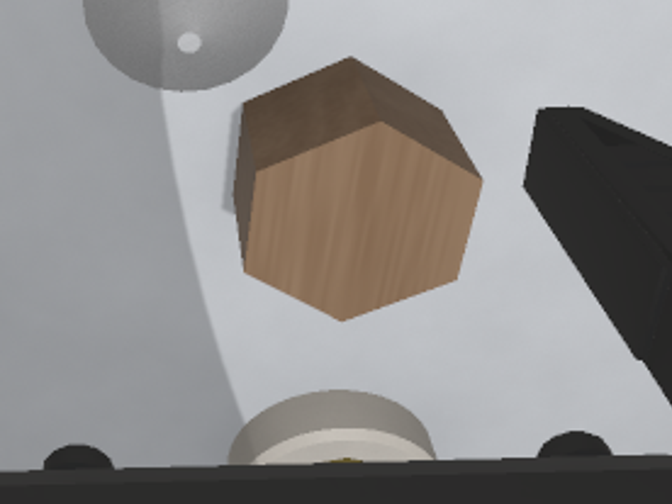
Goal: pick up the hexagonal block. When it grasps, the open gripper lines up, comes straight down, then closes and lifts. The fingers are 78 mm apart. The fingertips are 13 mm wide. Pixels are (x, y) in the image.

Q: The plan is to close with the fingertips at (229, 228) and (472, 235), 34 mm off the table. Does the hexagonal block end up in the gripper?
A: Yes
